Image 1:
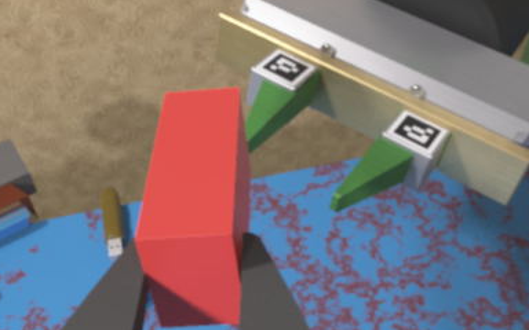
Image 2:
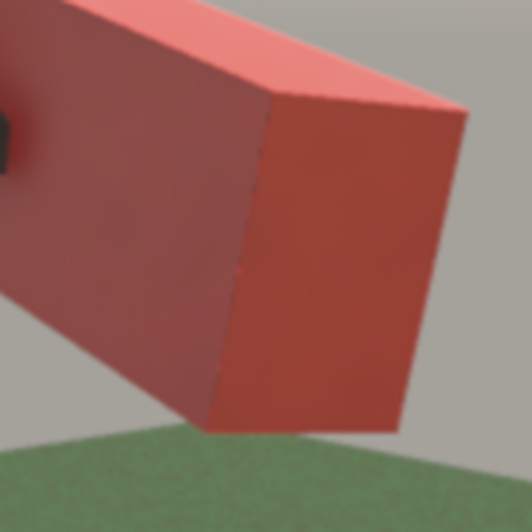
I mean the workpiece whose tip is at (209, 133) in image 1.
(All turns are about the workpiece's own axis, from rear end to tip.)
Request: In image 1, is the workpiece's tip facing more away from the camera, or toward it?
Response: away
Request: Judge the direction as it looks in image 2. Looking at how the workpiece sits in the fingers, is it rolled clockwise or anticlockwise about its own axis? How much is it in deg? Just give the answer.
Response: 5.3° clockwise
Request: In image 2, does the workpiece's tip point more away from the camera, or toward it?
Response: toward
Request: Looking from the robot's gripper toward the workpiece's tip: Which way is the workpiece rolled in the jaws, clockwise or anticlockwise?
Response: anticlockwise
